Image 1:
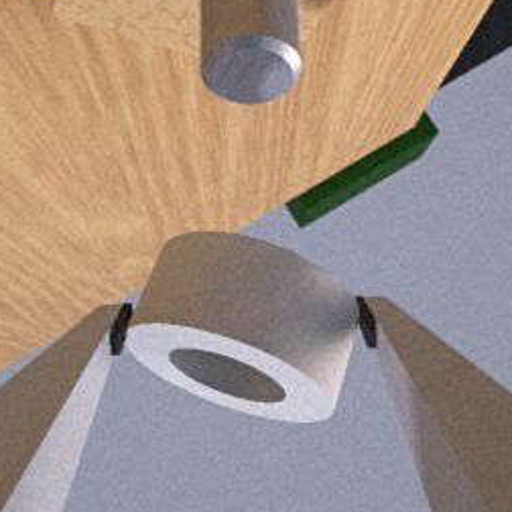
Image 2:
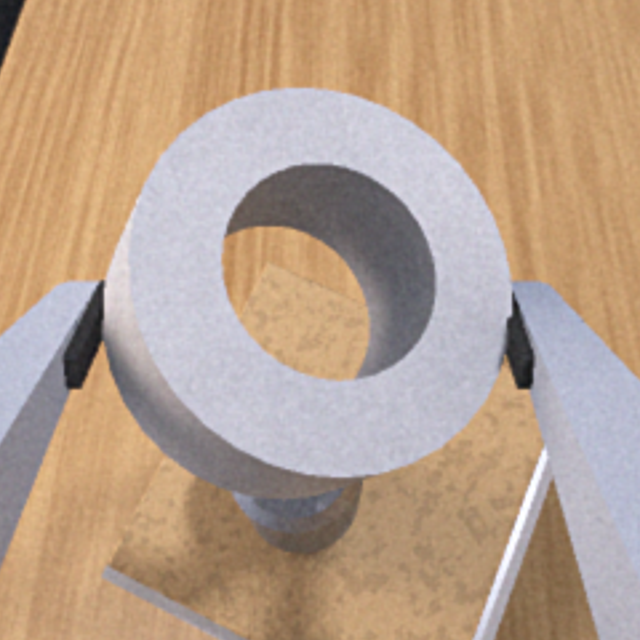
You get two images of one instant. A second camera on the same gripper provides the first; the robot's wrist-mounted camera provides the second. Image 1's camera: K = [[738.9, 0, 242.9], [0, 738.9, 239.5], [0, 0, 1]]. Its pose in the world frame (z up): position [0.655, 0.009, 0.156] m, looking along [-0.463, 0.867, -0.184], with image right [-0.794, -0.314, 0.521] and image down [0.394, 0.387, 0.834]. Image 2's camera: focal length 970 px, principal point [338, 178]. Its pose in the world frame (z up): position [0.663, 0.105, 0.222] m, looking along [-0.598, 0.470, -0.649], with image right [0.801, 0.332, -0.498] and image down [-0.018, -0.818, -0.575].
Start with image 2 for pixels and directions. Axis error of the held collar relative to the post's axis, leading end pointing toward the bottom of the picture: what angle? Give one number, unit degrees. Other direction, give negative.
-1.4

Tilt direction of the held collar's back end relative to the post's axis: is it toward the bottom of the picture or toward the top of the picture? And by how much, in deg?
down, 1.4 deg

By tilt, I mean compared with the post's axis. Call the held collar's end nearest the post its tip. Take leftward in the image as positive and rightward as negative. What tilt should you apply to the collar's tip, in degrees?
-20.0°

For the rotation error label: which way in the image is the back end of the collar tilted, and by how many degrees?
Right, 20.0°

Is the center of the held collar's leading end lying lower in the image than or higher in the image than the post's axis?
higher

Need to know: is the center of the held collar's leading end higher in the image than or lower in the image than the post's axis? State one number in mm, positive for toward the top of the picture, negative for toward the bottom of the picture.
8.3
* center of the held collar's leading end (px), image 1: [258, 288]
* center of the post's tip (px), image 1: [251, 77]
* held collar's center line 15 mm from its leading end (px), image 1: [235, 353]
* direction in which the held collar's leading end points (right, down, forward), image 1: [0.32, -0.83, 0.45]
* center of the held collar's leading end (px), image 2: [278, 317]
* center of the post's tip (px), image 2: [294, 456]
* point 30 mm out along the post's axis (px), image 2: [285, 417]
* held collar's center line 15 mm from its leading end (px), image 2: [317, 281]
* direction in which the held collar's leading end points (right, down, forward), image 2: [-0.34, 0.39, 0.86]
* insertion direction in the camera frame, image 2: [0.00, 0.44, 0.90]
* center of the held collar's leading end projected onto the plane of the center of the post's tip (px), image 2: [294, 406]
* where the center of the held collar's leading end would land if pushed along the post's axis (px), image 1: [252, 100]
